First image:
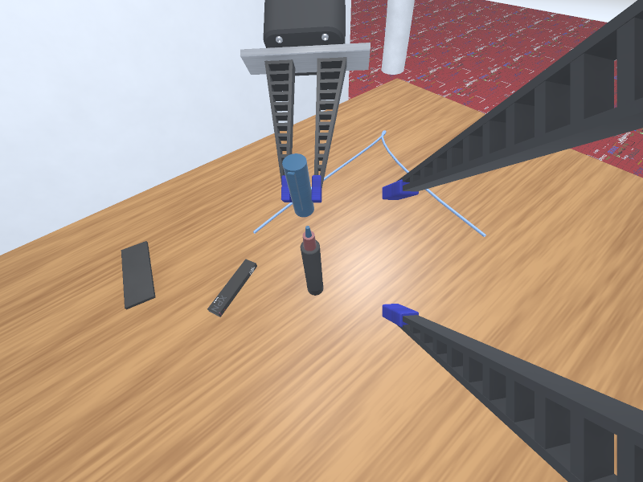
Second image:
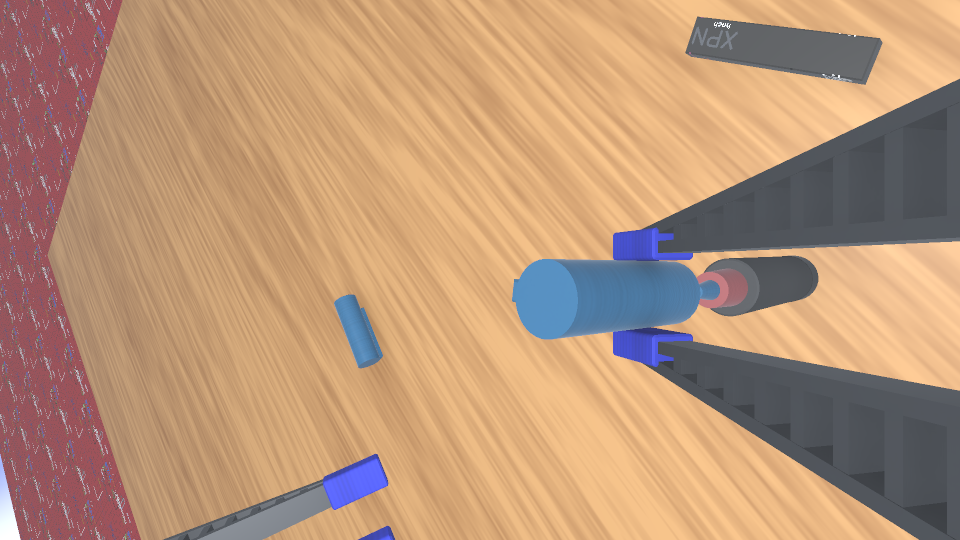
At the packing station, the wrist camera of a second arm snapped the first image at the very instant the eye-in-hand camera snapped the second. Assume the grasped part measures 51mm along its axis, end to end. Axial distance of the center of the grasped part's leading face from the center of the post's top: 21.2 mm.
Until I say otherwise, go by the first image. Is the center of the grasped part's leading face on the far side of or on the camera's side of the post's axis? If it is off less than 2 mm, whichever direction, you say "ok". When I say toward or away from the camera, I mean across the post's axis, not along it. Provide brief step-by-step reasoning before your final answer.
The first image: leading end at (304, 209), post at (307, 227)
The second image: leading end at (670, 292), post at (696, 292)
Let g be the gap along the axis, d the offset away from the first image's camera, and s the offset to the right in the first image
s ≈ -0.7 mm
In the first image it looks 14.9 mm out along the axis: 0.66 g + 0.75 d = 14.9
In the second image it looks 6.3 mm out along the axis: 0.36 g - 0.93 d - 0.05 s = 6.3
Solving: g = 21.0 mm, d = 1.4 mm
Answer: ok

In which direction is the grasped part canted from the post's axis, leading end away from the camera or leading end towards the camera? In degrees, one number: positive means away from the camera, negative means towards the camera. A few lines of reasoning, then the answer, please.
Leading end at (304, 209)
50 mm back along its center line: (294, 163)
If it were straight, that would be at (297, 158)
The difference has a component of 4.3 px towards the camera
At about 0.89 px/mm, that's 4.3 / 0.89 = 4.8 mm
Its rear end leans asin(4.8 / 50) = 6° that way, so its leading end points away from the camera
Answer: 6
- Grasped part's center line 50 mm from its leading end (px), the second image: (549, 299)
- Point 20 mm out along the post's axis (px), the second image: (668, 296)
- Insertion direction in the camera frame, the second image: [0.64, -0.03, 0.77]
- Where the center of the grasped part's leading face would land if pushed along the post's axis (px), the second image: (700, 288)
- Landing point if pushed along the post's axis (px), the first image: (306, 226)
